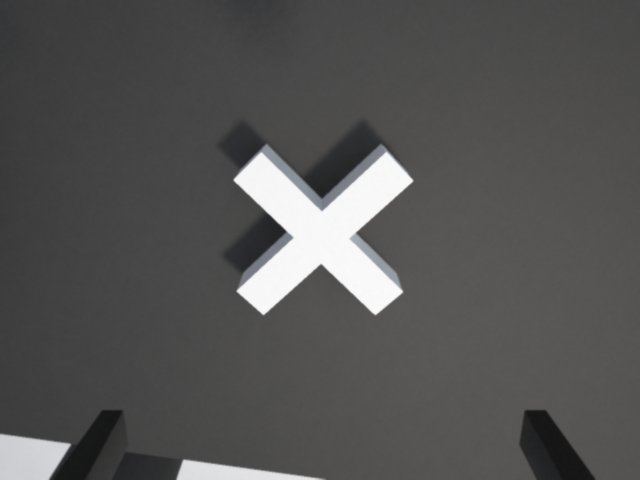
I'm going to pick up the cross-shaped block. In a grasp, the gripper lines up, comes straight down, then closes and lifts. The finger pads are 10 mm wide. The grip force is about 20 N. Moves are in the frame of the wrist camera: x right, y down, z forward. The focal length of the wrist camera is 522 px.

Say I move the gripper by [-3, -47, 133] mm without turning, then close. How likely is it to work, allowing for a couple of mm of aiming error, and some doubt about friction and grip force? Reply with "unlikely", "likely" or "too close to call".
likely

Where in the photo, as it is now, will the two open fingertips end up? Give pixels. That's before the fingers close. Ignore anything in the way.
[221, 234] and [410, 233]
